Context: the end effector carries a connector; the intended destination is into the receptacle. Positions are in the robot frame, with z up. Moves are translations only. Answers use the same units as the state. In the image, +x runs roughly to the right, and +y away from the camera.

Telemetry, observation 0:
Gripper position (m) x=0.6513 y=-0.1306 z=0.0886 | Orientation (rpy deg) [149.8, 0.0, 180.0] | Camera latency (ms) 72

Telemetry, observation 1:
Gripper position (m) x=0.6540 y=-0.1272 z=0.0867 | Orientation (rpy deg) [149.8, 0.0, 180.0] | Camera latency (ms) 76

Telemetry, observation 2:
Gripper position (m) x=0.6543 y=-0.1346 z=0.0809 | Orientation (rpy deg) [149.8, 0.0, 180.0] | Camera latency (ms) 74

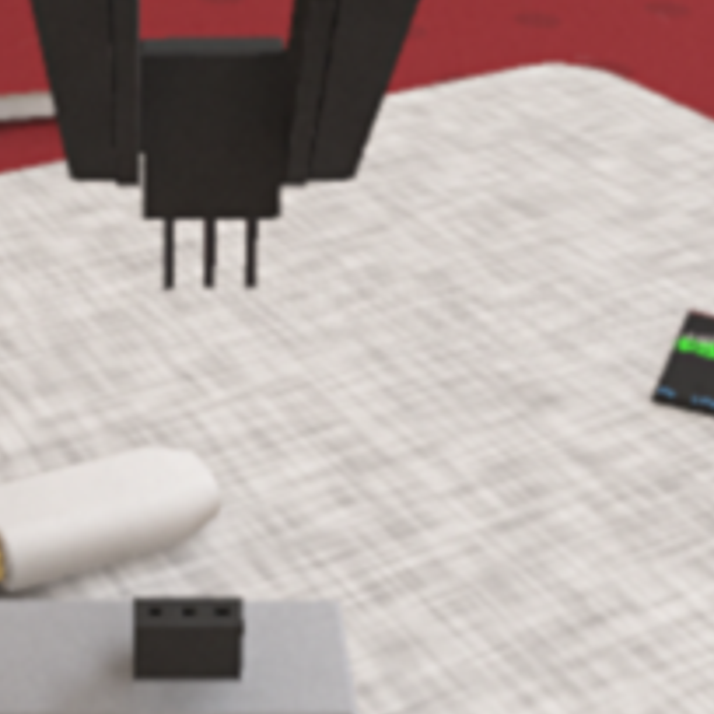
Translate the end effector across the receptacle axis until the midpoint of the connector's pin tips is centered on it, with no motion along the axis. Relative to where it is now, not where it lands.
x=-0.0011 y=0.0041 z=0.0000
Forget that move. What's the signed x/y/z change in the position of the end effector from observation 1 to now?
x=0.0003 y=-0.0074 z=-0.0058
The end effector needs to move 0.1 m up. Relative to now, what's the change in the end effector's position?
x=0.0000 y=0.0000 z=0.1000
